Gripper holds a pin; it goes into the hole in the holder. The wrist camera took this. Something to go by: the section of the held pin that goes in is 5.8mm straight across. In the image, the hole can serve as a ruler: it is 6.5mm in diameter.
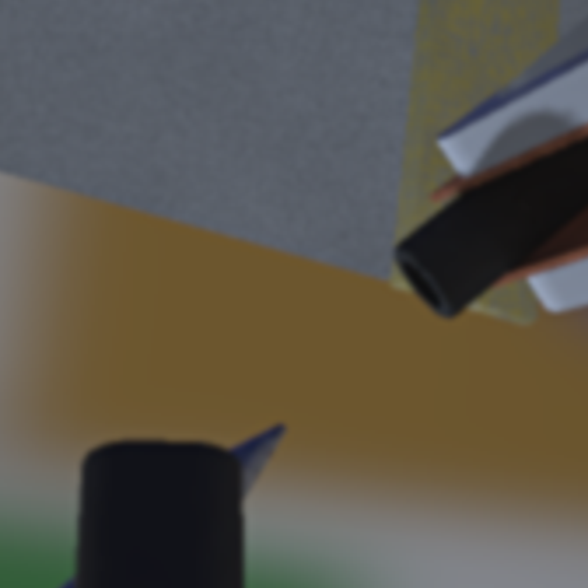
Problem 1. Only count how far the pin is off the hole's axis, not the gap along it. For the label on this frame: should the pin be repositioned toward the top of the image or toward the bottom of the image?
Top

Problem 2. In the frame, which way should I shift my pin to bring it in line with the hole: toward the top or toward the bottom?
top

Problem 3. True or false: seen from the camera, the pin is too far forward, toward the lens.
True

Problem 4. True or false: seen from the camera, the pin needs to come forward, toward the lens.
False

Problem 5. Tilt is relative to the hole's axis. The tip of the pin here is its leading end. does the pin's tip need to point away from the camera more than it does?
no

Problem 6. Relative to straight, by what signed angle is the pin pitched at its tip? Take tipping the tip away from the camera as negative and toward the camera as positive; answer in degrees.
-8°

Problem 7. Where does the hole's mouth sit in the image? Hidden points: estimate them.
(421, 284)

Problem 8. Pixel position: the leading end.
(284, 426)

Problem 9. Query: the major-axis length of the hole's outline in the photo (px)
61 px

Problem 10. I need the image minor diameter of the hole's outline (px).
15 px

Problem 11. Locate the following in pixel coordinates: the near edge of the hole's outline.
(427, 279)

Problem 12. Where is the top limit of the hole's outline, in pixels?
(402, 260)

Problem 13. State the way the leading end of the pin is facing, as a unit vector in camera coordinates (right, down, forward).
[0.73, -0.64, 0.23]

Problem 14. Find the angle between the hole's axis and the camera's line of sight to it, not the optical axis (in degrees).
76°

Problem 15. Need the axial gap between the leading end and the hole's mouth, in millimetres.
22.1 mm

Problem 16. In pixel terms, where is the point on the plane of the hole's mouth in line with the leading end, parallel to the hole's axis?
(457, 286)
